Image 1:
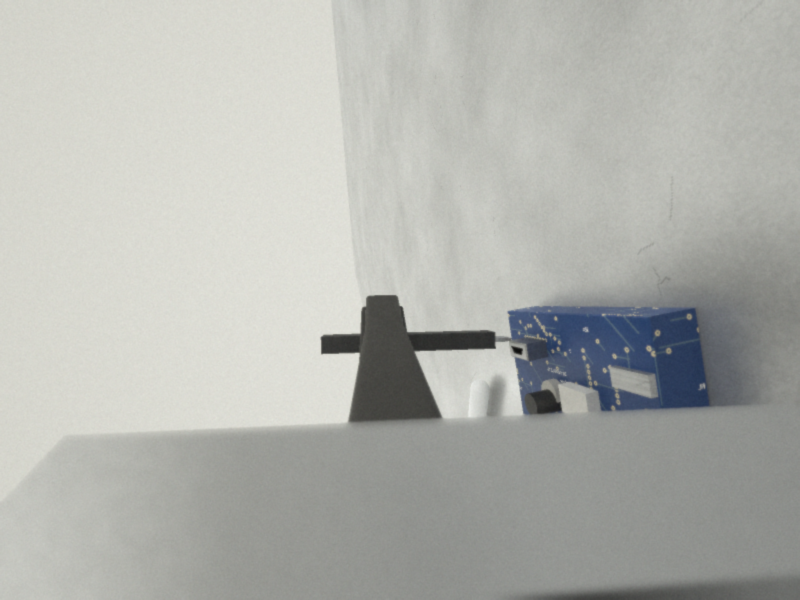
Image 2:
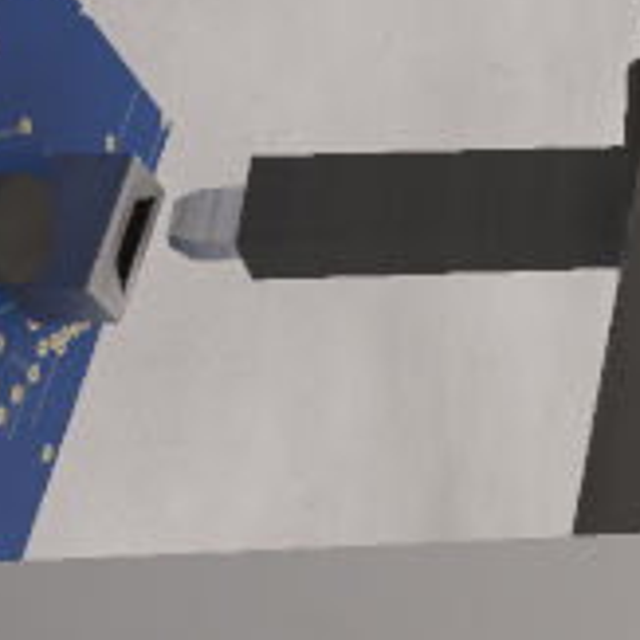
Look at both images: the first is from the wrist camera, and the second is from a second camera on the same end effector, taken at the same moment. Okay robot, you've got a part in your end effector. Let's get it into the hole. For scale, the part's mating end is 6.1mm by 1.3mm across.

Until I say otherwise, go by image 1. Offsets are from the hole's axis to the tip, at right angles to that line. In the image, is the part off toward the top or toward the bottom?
Top
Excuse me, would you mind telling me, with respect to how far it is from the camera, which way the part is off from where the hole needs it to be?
Too far from the camera
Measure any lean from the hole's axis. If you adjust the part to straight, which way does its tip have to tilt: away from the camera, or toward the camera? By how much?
Away from the camera, 4.5 degrees
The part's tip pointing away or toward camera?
toward
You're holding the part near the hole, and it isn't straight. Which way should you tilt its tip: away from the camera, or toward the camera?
away
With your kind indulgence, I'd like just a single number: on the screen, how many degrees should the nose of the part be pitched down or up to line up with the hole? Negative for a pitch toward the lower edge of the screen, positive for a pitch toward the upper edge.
+9.0°
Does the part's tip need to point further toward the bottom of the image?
No
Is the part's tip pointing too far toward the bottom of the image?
Yes
